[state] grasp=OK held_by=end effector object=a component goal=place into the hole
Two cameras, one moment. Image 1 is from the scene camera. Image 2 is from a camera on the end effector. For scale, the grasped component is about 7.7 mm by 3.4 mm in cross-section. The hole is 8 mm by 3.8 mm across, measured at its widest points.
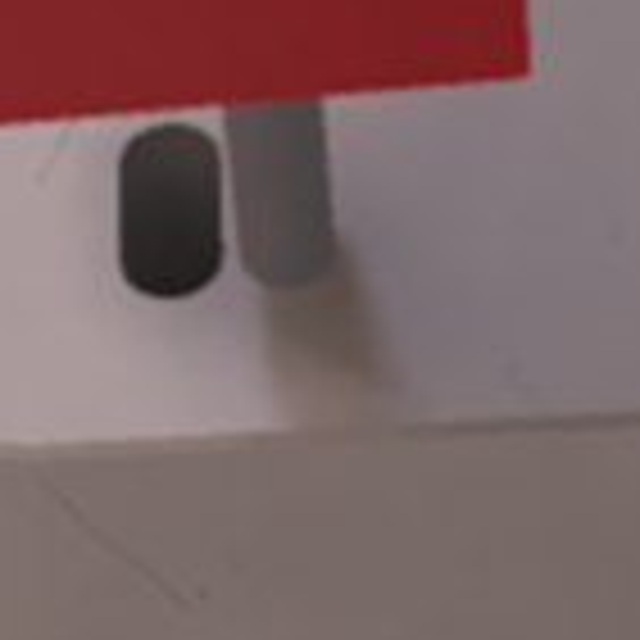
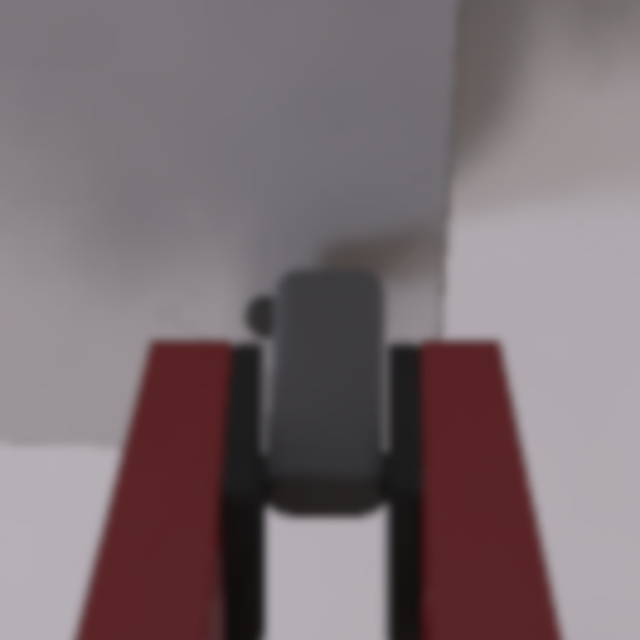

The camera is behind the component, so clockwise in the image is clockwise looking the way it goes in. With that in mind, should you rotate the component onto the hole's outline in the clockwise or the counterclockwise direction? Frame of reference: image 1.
Rotate it in the clockwise direction.
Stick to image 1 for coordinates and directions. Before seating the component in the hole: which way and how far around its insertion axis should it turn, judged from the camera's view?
clockwise 2°
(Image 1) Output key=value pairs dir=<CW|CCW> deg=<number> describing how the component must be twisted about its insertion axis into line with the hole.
dir=CW deg=2
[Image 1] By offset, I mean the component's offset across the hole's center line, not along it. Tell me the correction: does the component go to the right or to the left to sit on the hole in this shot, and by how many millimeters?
To the left, 4.0 millimeters
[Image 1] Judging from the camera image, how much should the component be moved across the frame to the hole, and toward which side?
4.0 mm toward the left
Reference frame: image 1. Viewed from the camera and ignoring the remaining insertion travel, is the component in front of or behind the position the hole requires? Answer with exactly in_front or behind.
in_front
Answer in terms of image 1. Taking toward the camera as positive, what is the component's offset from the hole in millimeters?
2.4 mm
